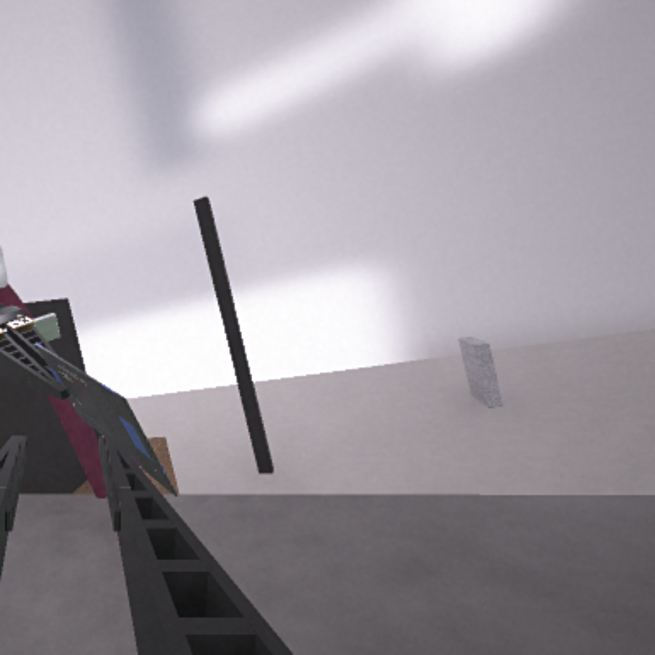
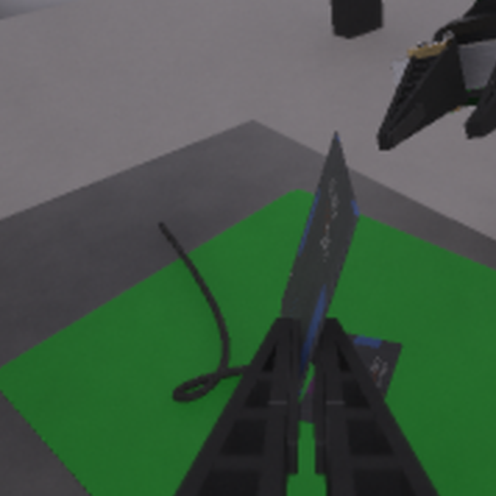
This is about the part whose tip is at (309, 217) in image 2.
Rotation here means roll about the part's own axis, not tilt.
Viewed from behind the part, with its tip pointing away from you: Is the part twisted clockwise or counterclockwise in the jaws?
Clockwise
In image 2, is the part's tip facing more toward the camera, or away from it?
Away
